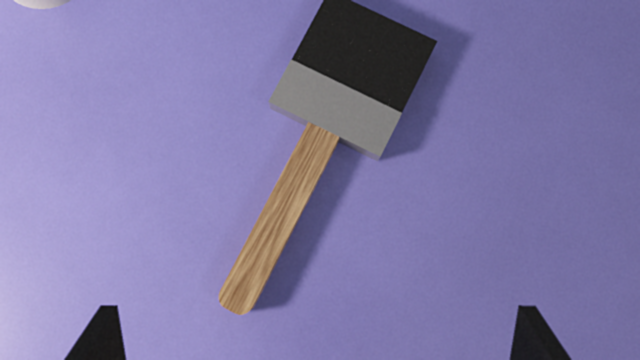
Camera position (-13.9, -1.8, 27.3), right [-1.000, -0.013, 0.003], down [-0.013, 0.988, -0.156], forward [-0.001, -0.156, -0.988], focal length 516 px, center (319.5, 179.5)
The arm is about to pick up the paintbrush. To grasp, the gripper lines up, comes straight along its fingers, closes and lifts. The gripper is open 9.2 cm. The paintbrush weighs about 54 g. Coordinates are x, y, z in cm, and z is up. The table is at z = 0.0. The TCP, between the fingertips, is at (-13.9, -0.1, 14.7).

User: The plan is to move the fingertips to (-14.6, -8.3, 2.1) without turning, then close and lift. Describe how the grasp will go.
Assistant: The fingers miss it, and close on air.

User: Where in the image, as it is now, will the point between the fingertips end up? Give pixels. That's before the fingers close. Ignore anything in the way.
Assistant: (334, 131)

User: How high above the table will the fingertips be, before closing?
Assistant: 2.1 cm

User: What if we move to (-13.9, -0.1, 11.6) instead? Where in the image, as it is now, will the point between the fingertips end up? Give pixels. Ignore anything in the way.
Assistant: (318, 320)
